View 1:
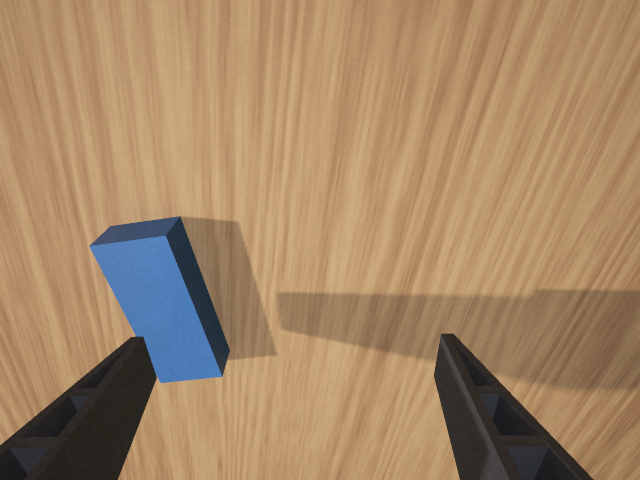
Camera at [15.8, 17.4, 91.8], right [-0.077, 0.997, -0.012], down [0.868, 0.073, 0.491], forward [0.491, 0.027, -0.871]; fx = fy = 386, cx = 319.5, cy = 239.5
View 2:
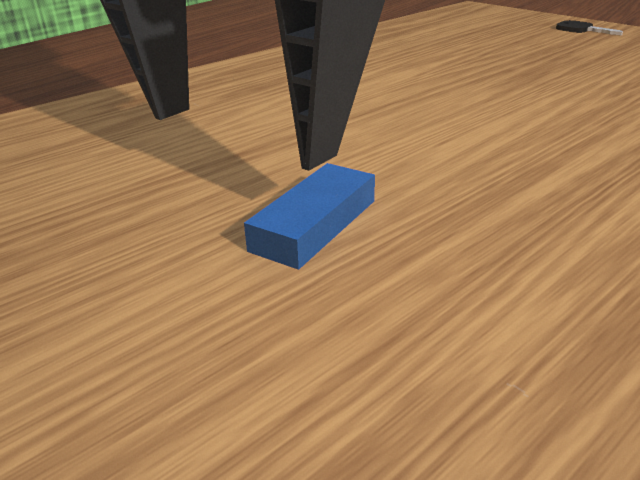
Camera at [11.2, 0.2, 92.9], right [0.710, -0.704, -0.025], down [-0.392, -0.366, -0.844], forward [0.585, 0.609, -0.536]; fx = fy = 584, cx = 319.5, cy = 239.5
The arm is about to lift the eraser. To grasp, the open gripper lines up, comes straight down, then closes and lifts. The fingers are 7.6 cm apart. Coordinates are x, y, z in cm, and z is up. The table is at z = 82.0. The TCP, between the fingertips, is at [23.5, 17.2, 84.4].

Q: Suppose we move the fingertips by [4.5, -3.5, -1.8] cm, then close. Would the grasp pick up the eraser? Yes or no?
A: No
